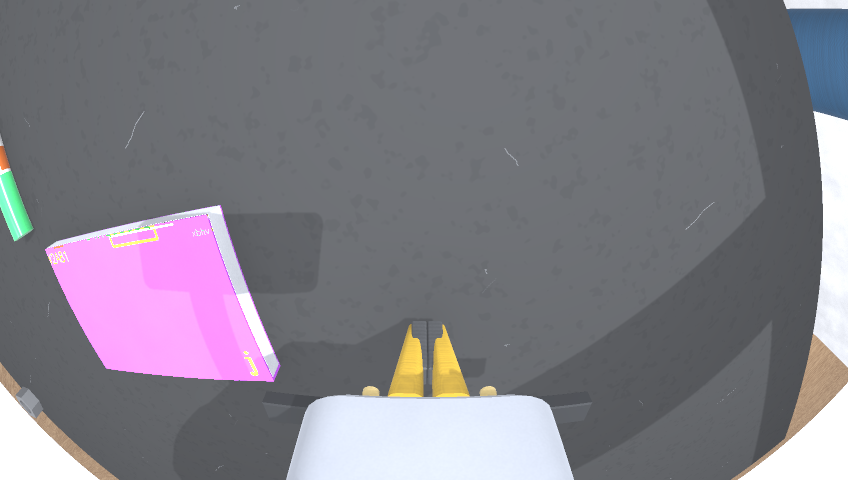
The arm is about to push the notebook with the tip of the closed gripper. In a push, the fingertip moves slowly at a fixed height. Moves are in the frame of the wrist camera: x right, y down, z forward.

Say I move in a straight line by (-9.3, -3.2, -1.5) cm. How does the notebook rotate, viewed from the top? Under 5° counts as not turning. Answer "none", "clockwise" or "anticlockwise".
anticlockwise
